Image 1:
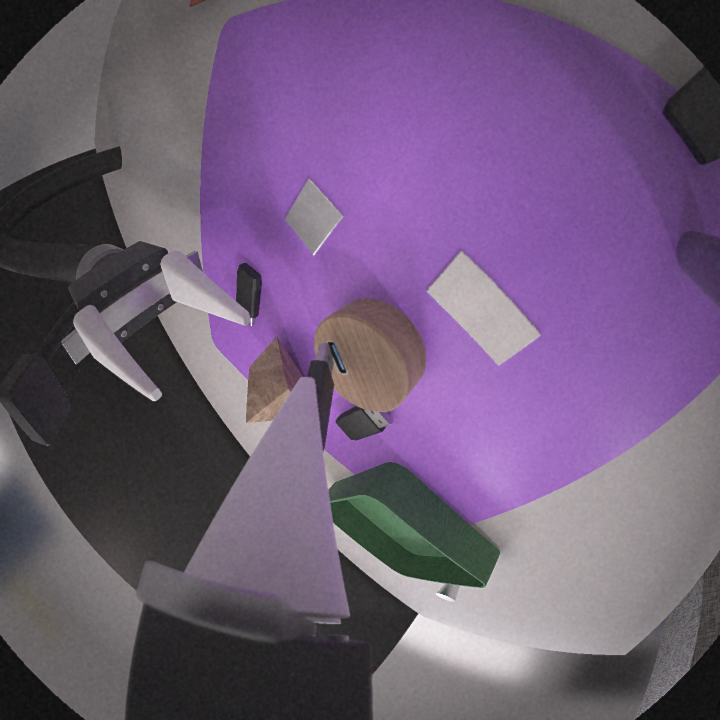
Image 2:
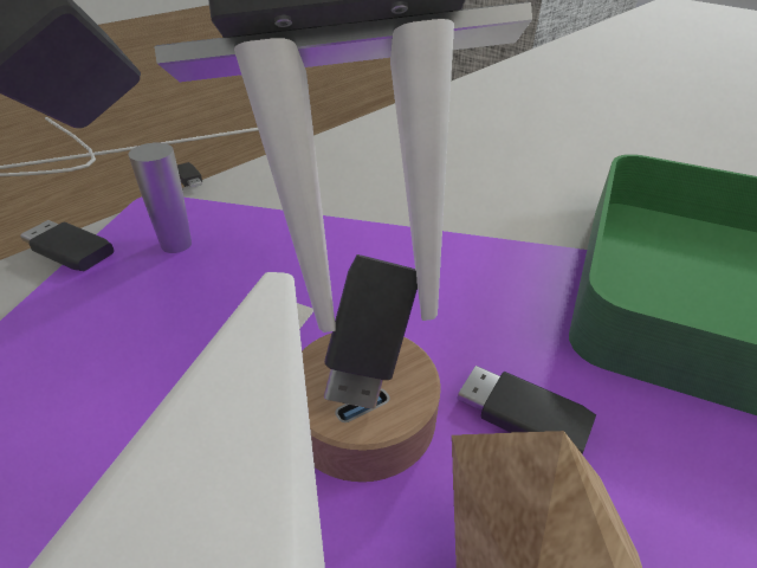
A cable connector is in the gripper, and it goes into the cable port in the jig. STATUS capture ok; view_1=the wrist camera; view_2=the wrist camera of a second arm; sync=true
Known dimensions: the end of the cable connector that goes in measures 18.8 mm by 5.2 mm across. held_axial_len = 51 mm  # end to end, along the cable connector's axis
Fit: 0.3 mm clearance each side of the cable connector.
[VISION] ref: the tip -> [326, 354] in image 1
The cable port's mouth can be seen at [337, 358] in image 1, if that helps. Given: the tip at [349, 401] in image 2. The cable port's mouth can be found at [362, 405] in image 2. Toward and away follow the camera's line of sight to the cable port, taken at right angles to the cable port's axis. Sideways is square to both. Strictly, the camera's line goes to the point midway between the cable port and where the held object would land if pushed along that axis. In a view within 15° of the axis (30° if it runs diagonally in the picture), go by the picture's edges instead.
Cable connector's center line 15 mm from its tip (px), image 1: [322, 379]
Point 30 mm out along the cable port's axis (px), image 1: [297, 390]
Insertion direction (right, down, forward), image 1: [0.57, -0.50, 0.65]
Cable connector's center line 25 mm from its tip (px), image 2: [367, 335]
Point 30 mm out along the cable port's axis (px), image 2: [362, 347]
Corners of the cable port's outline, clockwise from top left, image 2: [335, 410], [381, 388], [389, 399], [343, 422]
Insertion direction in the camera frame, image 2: [-0.02, 0.77, 0.64]
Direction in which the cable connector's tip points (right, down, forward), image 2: [-0.26, 0.96, 0.14]
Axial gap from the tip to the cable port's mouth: 5.3 mm
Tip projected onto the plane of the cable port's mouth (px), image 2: [349, 411]
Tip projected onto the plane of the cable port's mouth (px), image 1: [333, 349]

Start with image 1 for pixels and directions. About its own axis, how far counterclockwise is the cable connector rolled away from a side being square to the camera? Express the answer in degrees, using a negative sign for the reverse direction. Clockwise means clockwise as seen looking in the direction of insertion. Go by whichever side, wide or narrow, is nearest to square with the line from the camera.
16

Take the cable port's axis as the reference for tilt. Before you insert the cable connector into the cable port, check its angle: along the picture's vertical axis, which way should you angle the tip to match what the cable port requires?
Down

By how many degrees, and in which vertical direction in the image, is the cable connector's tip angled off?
33° up

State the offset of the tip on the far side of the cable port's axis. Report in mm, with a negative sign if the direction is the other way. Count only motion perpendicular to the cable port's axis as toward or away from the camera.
-2.2

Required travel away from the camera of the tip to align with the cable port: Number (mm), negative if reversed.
2.2

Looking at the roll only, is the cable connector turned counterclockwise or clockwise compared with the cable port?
Clockwise

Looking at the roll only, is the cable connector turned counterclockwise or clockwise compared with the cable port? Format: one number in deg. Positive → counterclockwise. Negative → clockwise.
-27

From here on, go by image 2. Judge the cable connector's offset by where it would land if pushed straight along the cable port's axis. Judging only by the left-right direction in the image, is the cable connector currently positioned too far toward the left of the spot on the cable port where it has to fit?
Yes

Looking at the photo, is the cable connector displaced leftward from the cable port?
Yes

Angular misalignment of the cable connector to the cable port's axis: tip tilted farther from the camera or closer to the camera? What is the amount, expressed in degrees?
31 degrees closer

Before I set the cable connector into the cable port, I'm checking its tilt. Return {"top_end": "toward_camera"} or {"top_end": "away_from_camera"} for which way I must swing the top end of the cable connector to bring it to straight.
{"top_end": "toward_camera"}
